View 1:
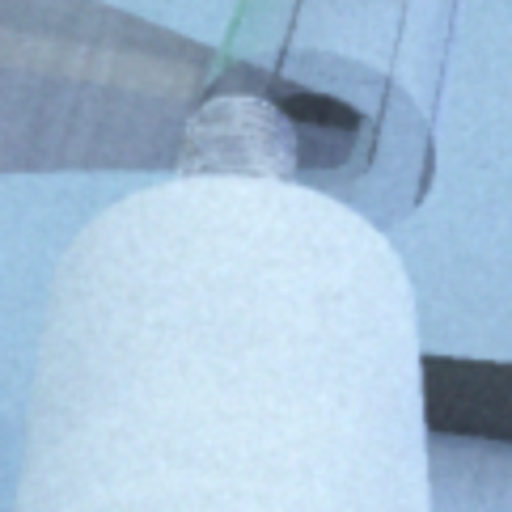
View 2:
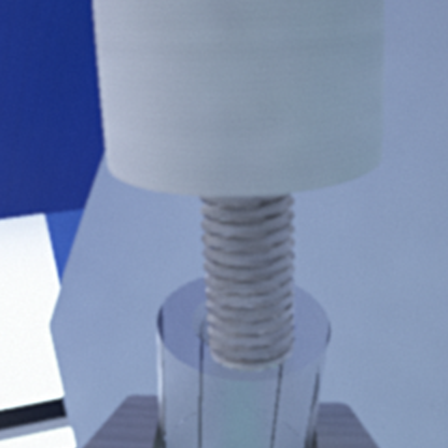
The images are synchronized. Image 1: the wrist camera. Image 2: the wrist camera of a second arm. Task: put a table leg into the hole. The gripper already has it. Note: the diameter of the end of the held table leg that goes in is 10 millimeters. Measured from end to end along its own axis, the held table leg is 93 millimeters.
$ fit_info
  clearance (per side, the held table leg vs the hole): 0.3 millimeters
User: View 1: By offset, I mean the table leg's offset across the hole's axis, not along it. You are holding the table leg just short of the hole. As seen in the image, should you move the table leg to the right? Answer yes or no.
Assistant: Yes

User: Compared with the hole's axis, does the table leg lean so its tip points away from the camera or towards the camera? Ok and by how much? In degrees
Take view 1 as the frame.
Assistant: Away, 5°

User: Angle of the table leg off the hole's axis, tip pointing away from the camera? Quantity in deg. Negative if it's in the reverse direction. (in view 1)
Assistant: +5

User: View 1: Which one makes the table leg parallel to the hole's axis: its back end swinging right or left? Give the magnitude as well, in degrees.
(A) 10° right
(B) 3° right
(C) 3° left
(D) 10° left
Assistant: D

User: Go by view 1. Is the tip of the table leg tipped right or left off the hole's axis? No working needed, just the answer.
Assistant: Left
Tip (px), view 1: [238, 140]
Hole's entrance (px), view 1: [313, 150]
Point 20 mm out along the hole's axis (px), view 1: [269, 309]
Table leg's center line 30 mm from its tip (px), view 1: [228, 386]
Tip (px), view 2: [251, 349]
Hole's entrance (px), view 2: [244, 321]
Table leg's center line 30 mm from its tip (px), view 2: [242, 86]
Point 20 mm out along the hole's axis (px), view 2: [254, 174]
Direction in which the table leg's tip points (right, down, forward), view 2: [0.04, 0.89, 0.46]
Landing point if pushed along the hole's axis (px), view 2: [251, 356]
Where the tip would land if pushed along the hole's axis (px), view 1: [240, 133]

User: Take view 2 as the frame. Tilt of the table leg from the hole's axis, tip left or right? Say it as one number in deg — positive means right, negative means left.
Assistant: +5

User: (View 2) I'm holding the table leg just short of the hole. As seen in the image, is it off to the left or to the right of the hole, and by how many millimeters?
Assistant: To the right, 1.2 mm

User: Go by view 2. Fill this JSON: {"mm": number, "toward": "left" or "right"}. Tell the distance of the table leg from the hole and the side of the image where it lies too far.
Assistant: {"mm": 1.2, "toward": "right"}
